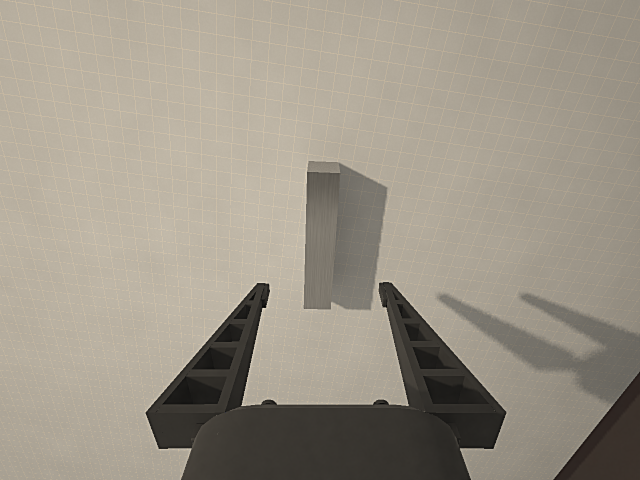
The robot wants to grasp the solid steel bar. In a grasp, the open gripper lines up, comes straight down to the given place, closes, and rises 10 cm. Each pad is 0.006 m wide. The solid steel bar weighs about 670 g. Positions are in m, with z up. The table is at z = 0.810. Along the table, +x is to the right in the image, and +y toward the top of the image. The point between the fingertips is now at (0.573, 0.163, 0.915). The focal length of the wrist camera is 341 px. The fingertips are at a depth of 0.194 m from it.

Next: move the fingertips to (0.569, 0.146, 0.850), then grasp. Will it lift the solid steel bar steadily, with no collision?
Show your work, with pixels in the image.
Open fingertips: (278, 255) and (359, 255)
Their height above the table: 0.040 m
Way in: clear.
Between the pads: nothing. They close 0.009 m short of it.
Answer: No.

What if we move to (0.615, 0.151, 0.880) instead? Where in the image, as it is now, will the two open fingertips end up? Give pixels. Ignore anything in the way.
(340, 272) and (432, 271)

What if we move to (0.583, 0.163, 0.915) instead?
(288, 287) and (397, 286)

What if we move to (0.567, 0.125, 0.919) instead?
(262, 342) and (364, 342)

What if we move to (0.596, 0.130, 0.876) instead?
(312, 293) and (399, 292)

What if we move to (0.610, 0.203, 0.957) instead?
(341, 266) and (494, 265)

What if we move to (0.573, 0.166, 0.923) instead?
(267, 290) and (381, 289)

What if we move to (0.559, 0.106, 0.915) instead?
(254, 360) and (350, 360)

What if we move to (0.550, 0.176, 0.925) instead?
(222, 277) and (340, 277)
